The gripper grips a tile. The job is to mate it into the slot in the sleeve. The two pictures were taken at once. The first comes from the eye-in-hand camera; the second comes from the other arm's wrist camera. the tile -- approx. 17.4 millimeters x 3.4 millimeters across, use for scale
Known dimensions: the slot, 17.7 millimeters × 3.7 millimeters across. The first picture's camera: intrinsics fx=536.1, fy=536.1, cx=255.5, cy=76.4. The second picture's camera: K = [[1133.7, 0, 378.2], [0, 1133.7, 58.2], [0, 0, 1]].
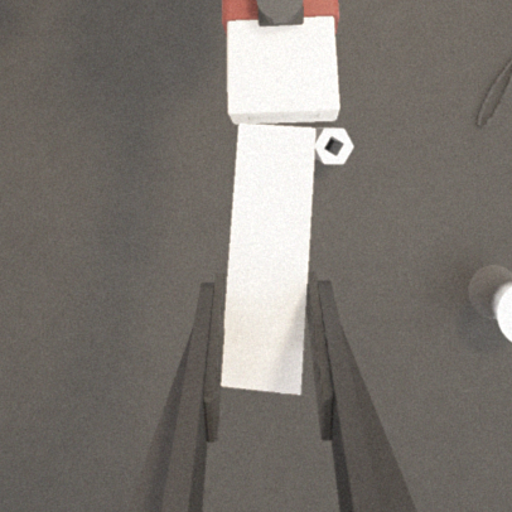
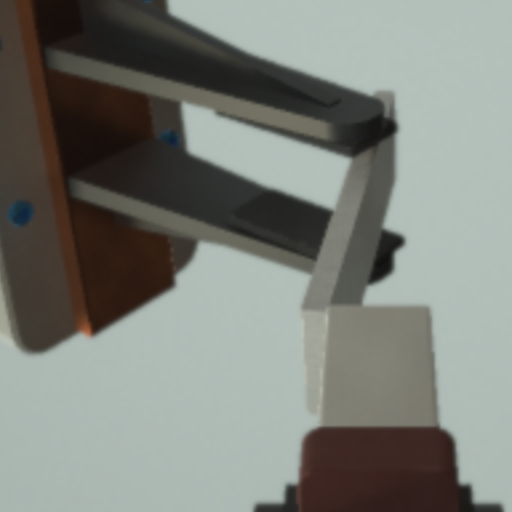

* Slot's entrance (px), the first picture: [283, 117]
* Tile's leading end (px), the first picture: [277, 126]
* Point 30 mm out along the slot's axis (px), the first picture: [288, 243]
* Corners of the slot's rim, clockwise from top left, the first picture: [247, 116], [320, 114], [319, 117], [248, 120]
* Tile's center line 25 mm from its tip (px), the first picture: [270, 237]
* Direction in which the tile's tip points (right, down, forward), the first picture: [0.07, -0.99, 0.13]
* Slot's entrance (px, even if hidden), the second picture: [378, 393]
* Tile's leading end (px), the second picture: [316, 365]
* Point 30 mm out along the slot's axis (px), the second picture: [378, 264]
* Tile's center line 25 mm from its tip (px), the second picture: [351, 246]
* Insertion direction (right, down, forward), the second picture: [0.00, 0.37, -0.93]
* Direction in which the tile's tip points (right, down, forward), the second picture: [-0.16, 0.46, -0.88]
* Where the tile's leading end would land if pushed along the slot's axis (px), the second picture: [314, 384]
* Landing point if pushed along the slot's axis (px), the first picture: [277, 109]
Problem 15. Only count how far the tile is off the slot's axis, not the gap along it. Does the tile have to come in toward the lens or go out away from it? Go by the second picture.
out
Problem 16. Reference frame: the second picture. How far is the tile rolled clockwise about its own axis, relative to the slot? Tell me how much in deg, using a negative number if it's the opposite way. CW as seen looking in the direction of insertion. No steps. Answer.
0
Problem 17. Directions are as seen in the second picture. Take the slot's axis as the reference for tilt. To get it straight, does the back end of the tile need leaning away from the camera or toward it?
Away from the camera
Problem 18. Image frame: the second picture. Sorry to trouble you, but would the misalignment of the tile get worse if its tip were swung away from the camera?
Yes
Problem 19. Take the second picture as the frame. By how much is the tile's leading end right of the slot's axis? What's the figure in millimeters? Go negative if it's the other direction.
-8.0
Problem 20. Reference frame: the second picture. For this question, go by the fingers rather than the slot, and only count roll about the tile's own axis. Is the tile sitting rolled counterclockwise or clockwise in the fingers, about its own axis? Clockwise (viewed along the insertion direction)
Counterclockwise
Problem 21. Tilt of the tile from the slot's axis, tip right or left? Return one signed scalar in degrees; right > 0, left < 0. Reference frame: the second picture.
-9
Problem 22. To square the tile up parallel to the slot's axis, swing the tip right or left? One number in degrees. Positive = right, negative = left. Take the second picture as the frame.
9
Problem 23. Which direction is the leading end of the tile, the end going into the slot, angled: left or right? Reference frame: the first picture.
right
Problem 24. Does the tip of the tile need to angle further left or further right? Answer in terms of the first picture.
Further left
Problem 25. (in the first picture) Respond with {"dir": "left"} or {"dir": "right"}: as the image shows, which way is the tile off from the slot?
{"dir": "left"}
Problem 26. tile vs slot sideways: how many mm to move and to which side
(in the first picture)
1.6 mm, right
